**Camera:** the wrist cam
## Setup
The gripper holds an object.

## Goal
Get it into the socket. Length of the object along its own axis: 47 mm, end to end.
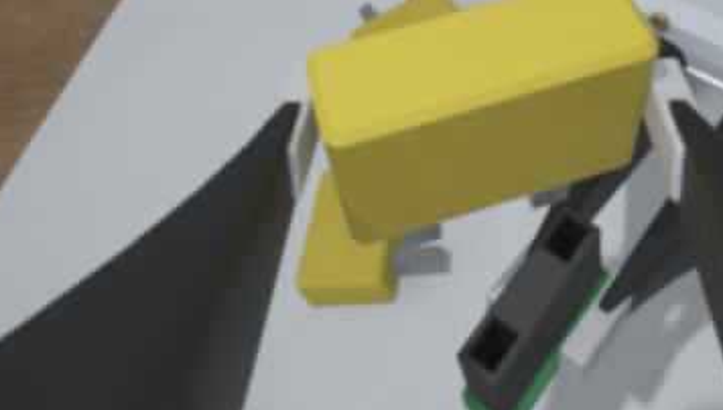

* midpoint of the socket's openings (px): (531, 289)
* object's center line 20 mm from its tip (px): (482, 154)
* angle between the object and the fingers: 65.1°
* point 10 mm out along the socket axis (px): (527, 262)
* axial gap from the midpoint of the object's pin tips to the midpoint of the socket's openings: 12.1 mm
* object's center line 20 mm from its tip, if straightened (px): (469, 149)
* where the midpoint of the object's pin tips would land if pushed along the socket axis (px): (491, 247)
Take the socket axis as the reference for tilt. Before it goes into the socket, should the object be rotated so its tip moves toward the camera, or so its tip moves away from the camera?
It should be rotated so its tip moves toward the camera.
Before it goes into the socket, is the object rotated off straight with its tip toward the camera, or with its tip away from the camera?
It's rotated with its tip away from the camera.
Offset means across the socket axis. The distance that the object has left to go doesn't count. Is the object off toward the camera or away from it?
away
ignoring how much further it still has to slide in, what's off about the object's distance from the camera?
it's too far
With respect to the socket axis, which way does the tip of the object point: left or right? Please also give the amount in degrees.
5.1° left
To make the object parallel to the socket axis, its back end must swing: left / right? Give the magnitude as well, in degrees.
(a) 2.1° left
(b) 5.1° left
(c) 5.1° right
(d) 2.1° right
b
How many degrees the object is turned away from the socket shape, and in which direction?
34.3° clockwise
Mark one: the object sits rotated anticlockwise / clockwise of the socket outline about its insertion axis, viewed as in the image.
clockwise
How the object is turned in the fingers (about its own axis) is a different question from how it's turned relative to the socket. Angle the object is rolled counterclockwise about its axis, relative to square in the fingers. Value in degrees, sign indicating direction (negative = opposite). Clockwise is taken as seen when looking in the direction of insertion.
+18.3
